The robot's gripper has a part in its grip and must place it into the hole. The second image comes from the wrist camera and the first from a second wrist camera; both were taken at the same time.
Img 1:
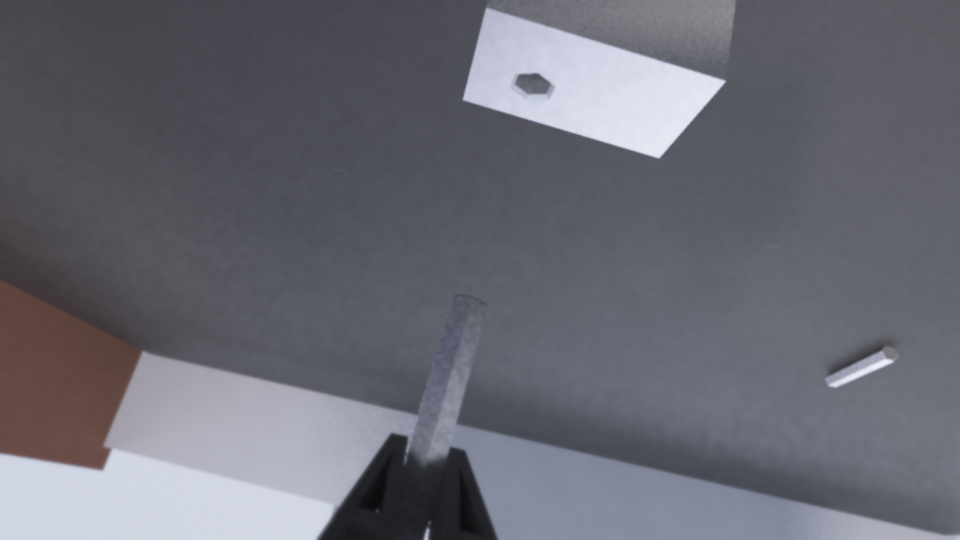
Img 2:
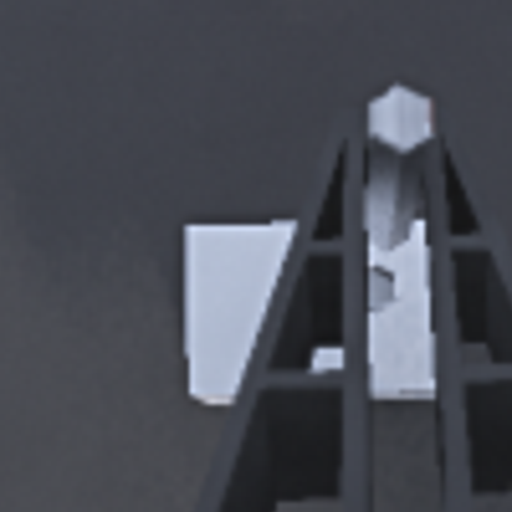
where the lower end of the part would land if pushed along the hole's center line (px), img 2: (384, 275)
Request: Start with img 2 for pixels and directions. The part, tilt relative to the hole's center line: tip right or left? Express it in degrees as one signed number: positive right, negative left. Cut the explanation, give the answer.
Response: -1
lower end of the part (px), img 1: (469, 300)
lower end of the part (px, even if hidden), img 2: (385, 228)
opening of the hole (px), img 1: (532, 87)
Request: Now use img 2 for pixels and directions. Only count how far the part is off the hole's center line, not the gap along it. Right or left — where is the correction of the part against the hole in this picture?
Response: Left
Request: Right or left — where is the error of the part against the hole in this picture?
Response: Right
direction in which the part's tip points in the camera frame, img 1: [0.26, -0.91, 0.32]
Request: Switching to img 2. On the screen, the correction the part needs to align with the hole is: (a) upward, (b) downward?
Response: (b) downward
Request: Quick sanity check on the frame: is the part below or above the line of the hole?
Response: Above
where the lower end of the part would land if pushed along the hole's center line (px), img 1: (522, 89)
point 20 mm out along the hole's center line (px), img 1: (510, 175)
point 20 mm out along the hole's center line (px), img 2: (375, 268)
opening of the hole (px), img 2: (375, 286)
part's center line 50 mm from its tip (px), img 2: (400, 124)
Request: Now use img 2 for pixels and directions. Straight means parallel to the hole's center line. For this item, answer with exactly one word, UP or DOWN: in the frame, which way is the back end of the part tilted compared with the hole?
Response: UP
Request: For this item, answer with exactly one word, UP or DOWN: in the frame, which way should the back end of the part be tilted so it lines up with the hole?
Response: DOWN
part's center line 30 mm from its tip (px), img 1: (421, 473)
